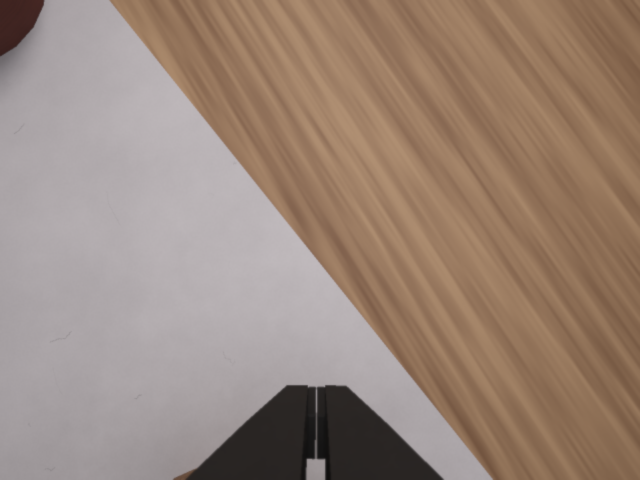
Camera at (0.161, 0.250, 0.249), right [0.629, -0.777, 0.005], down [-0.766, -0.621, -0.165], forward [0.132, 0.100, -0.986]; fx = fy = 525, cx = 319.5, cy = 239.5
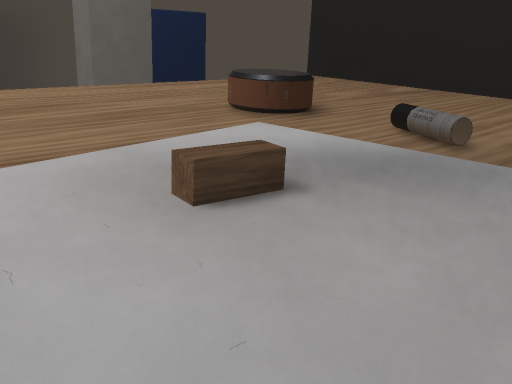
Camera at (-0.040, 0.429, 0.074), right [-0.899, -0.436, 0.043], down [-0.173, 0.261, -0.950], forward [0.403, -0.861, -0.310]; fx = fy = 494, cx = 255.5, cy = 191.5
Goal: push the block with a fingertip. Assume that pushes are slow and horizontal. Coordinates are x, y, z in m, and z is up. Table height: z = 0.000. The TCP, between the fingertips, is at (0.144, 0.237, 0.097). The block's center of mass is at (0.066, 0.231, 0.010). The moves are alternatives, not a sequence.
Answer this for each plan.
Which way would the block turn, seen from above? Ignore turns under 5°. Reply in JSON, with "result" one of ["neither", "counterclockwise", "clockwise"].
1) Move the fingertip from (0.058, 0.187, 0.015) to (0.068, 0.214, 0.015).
{"result": "counterclockwise"}
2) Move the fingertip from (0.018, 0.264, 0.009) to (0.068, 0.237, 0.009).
{"result": "clockwise"}
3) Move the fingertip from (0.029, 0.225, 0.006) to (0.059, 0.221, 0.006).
{"result": "counterclockwise"}
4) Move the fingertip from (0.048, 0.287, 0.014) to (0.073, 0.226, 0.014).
{"result": "clockwise"}
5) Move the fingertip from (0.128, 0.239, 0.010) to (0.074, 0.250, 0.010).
{"result": "counterclockwise"}
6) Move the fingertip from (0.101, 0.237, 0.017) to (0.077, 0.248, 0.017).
{"result": "counterclockwise"}
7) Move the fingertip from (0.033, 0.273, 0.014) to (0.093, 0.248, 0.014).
{"result": "clockwise"}
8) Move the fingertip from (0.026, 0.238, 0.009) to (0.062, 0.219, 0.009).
{"result": "counterclockwise"}
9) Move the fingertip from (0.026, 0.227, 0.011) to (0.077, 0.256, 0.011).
{"result": "clockwise"}
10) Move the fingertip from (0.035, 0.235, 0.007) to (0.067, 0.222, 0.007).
{"result": "counterclockwise"}
